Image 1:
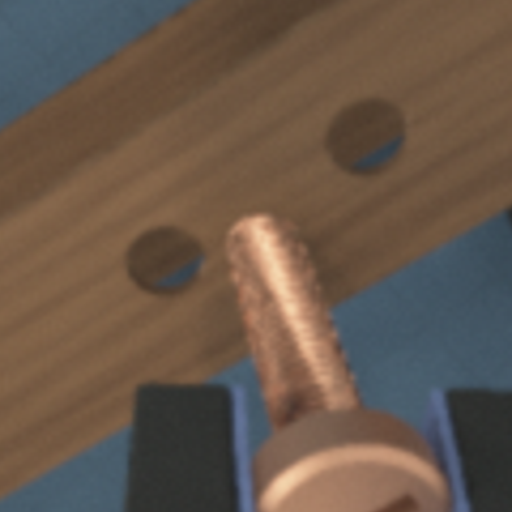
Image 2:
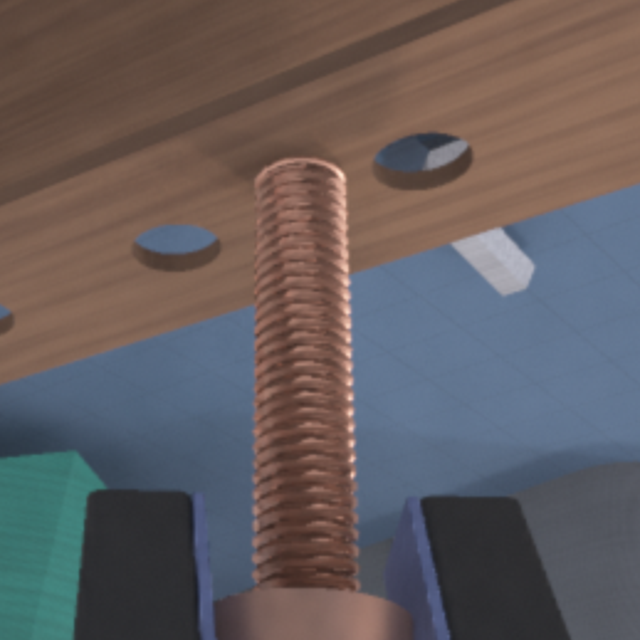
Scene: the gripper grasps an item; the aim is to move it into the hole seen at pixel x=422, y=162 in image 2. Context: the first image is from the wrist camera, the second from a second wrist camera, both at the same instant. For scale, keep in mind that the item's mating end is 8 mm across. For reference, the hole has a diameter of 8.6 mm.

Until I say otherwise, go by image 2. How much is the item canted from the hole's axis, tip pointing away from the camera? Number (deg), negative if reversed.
1
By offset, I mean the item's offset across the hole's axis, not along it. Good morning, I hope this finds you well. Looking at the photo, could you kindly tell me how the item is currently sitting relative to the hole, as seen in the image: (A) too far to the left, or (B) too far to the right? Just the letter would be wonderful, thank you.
A
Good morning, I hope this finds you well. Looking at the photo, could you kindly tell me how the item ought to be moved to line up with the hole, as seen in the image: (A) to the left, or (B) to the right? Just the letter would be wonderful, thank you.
B
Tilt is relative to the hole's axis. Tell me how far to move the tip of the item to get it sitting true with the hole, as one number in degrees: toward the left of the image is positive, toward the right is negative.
3°
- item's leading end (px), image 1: (262, 244)
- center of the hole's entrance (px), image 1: (165, 261)
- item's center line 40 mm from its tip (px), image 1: (341, 493)
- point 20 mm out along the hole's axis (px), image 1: (171, 368)
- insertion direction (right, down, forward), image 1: [0.00, -0.46, 0.89]
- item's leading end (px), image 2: (300, 180)
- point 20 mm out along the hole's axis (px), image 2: (450, 370)
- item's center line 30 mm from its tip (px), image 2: (304, 502)
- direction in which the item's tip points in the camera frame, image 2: [0.07, -0.87, 0.49]
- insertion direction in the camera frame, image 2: [0.01, -0.87, 0.49]
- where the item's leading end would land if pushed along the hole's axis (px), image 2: (300, 176)
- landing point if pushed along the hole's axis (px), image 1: (262, 242)
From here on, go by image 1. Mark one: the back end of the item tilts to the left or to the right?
right
